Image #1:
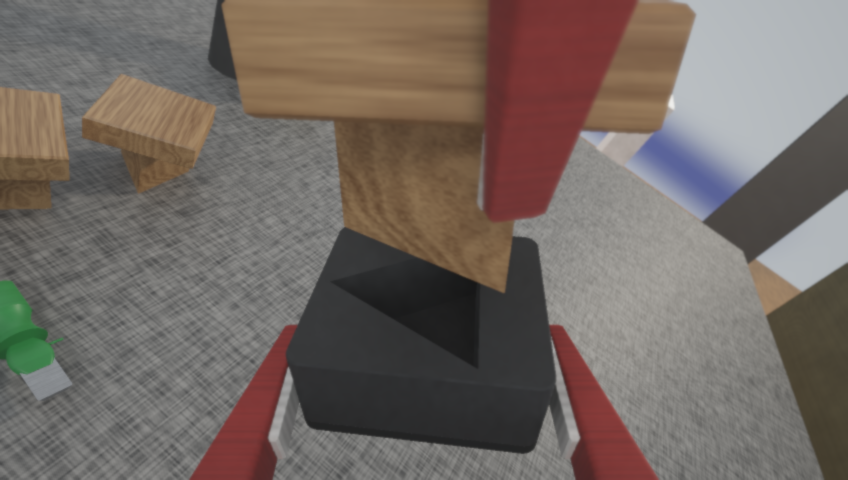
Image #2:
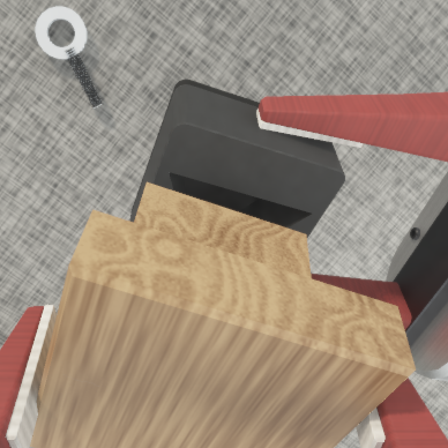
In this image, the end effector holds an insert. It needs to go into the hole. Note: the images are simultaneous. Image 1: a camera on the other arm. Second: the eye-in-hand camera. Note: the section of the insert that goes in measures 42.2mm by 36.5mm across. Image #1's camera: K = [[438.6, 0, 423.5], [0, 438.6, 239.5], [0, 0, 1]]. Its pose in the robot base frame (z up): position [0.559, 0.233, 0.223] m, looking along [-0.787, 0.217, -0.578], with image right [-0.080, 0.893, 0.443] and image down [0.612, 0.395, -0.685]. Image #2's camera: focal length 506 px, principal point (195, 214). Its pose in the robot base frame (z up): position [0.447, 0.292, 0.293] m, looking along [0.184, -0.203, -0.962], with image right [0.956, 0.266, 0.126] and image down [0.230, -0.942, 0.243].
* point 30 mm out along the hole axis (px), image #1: (430, 181)
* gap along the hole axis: 13.1 mm
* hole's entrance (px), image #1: (428, 289)
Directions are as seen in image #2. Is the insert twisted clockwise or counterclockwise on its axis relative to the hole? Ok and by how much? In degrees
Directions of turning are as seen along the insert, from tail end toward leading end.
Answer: 1 degree counterclockwise
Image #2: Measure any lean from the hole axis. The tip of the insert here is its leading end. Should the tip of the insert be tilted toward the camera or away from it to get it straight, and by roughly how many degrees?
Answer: Toward the camera, 2°
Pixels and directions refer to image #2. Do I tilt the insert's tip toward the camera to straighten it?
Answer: Yes.
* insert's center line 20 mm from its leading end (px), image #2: (205, 299)
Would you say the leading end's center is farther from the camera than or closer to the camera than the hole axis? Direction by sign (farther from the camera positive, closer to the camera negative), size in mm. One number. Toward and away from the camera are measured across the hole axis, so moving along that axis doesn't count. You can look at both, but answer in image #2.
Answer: -5.5
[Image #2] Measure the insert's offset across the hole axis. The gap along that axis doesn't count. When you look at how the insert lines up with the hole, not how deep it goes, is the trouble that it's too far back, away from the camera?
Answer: No
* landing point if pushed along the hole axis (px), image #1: (444, 274)
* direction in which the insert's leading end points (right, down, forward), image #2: [0.10, -0.61, 0.79]
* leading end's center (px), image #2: (211, 243)
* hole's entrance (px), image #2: (226, 225)
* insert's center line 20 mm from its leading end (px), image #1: (450, 150)
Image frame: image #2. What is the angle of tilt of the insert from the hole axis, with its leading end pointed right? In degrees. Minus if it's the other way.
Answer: 5
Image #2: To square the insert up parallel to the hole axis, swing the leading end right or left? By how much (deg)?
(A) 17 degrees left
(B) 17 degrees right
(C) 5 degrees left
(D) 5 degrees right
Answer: C
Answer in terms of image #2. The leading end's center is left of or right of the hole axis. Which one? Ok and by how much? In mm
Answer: 4.3 mm left
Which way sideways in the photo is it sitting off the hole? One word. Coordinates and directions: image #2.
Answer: left
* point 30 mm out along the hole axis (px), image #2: (231, 306)
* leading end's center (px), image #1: (446, 232)
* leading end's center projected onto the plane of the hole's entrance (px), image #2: (210, 211)
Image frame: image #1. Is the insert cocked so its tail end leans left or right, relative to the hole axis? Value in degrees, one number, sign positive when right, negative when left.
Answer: 0
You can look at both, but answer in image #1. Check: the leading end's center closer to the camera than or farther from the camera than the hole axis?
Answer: farther
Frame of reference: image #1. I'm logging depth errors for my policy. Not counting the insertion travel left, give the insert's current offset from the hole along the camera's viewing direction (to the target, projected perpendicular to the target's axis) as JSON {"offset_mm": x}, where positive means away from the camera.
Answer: {"offset_mm": 5.8}
